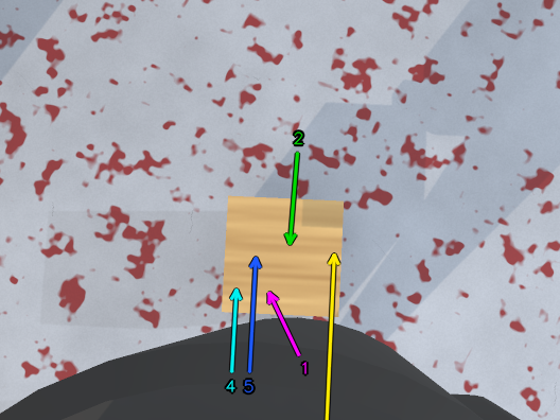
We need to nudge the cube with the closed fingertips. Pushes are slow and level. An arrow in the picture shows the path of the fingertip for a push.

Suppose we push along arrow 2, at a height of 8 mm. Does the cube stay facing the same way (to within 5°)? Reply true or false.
true
